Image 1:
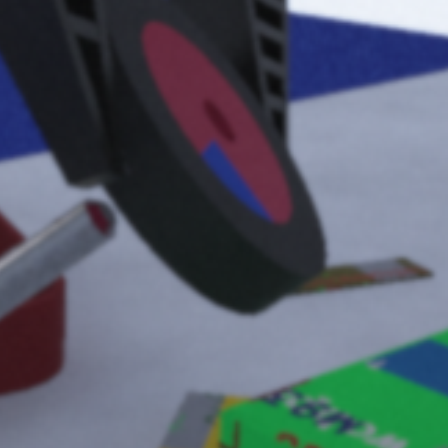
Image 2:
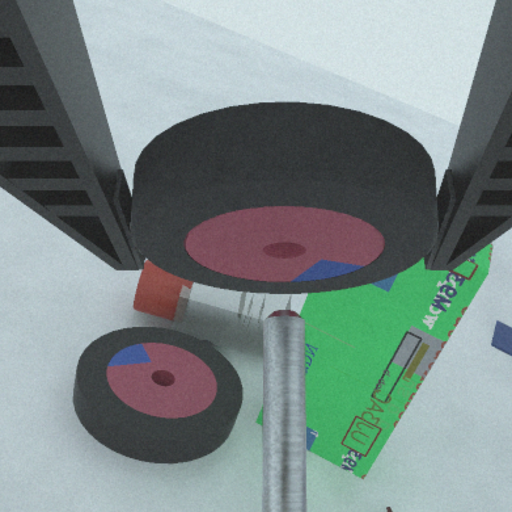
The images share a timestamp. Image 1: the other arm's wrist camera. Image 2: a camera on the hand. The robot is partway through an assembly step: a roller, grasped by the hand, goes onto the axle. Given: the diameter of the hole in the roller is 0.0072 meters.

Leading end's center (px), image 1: [159, 162]
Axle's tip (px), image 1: [108, 212]
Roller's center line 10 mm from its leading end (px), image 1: [216, 121]
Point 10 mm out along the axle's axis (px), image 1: [163, 172]
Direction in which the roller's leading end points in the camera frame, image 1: [-0.79, 0.57, 0.23]
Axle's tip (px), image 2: [284, 313]
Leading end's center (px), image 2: [284, 250]
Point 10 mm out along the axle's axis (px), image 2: [284, 255]
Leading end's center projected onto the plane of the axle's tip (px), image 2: [284, 310]
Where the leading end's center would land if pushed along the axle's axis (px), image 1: [102, 202]
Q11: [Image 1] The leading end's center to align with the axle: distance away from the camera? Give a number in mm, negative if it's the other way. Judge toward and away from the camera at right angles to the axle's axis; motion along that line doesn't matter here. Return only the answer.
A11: -0.6
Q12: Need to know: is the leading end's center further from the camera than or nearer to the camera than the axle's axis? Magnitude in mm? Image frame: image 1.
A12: 0.6 mm further
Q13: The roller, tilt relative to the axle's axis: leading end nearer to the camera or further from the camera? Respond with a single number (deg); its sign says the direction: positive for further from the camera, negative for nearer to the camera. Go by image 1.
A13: 0.0
